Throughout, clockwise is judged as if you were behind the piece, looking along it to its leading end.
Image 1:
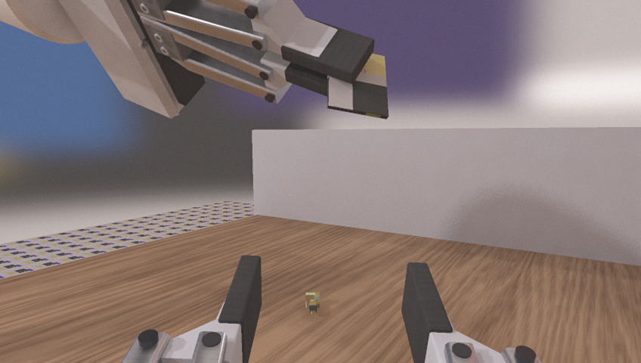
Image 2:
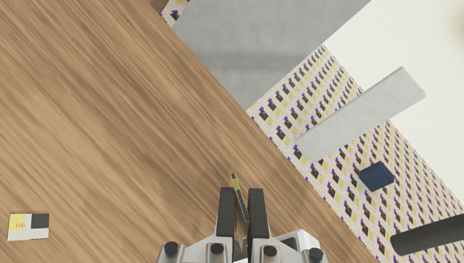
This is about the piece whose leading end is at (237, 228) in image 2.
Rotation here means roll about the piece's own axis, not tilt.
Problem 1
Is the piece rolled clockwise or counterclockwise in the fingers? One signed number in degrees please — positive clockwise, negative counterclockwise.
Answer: -17
